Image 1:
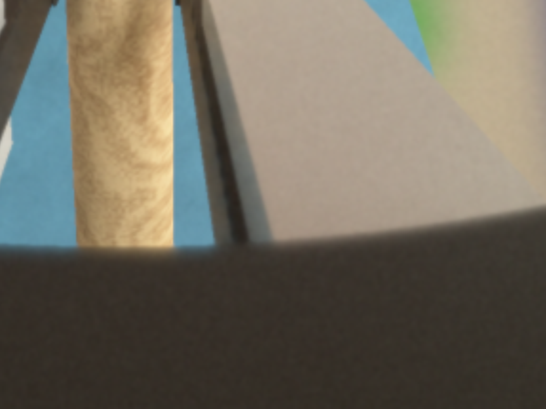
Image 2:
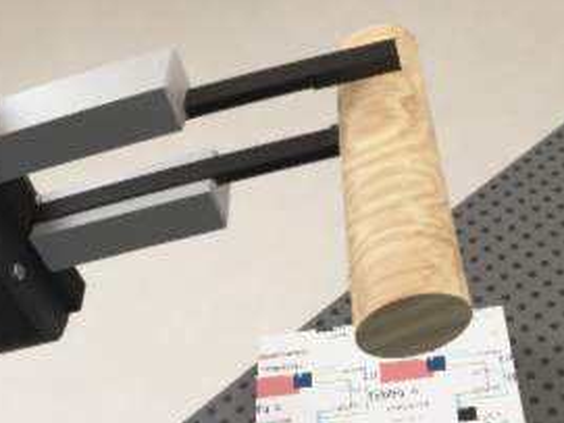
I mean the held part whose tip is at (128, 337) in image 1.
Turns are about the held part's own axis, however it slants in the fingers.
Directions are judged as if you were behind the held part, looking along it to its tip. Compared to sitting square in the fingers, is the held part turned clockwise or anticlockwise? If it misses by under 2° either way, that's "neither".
clockwise
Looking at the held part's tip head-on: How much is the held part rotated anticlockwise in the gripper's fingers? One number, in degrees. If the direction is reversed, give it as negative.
+10
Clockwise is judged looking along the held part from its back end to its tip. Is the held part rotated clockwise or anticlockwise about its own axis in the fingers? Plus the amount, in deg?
10° clockwise
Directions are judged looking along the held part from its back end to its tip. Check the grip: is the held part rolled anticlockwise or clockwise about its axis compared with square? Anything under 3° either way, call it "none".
clockwise
